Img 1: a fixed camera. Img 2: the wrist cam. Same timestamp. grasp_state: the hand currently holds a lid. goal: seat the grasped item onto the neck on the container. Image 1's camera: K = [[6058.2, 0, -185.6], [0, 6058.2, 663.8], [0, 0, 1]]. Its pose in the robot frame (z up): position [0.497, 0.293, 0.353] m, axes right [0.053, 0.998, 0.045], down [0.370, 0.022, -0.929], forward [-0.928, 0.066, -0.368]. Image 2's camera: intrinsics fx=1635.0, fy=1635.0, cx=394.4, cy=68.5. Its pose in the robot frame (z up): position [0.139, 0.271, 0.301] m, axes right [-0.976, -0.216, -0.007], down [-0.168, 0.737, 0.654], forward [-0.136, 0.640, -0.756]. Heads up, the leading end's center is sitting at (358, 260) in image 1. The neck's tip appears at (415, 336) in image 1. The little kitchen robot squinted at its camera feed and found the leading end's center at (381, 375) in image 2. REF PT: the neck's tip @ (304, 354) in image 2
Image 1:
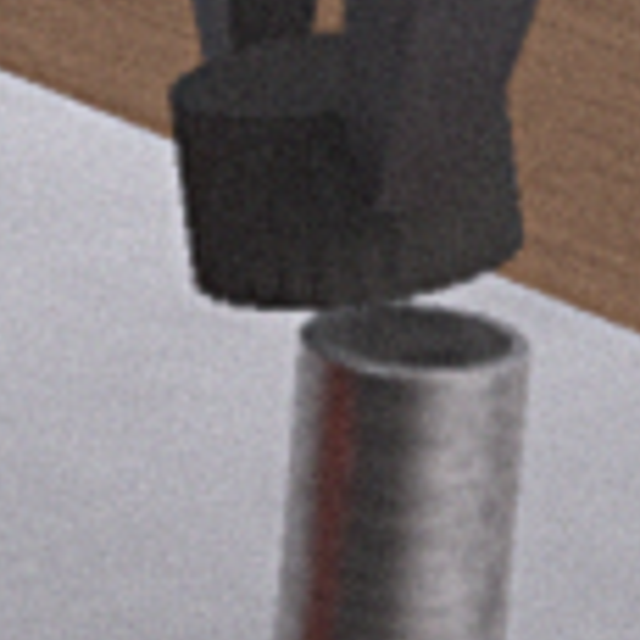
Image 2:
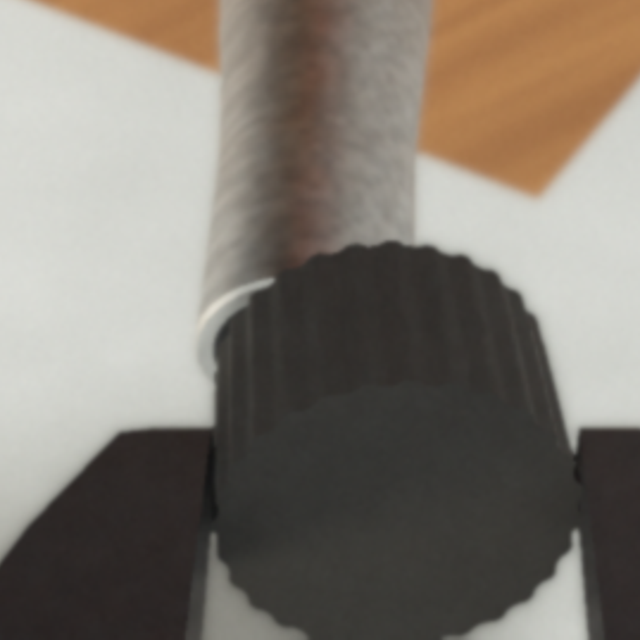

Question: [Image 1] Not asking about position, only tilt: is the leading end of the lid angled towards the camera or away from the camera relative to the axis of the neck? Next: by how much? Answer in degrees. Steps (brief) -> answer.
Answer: If it were straight, the lid would be seen about 73° from end-on
It's seen about 74° from end-on
Its rear end leans 74 - 73 = 1° away from the camera, so its leading end points towards the camera
Answer: 1 degree towards

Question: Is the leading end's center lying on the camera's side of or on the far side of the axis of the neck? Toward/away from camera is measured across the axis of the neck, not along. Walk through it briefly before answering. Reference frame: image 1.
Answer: Image 1: leading end at (358, 260), neck at (415, 336)
Image 2: leading end at (381, 375), neck at (304, 354)
Let g be the gap along the axis, d the offset away from image 1's camera, and s the offset to the right in image 1
s ≈ -4.1 mm
In image 1 it looks 4.6 mm out along the axis: 0.95 g + 0.31 d = 4.6
In image 2 it looks 5.1 mm across the axis (right is positive): 0.95 d - 0.3 s = 5.1
Solving: g = 3.5 mm, d = 4.1 mm
Answer: far side
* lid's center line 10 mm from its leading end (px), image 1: (339, 113)
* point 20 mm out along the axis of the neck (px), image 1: (441, 38)
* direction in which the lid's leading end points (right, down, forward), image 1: [0.15, 0.93, 0.33]
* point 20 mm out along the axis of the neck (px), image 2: (287, 623)
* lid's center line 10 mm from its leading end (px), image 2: (394, 486)
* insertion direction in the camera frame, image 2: [0.01, -0.65, 0.76]
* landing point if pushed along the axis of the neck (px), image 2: (382, 333)
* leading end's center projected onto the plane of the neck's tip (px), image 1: (354, 312)

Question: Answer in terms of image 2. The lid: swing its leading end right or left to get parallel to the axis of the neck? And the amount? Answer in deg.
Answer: 5 degrees right

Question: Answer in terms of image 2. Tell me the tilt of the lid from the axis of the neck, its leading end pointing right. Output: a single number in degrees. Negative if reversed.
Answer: -5
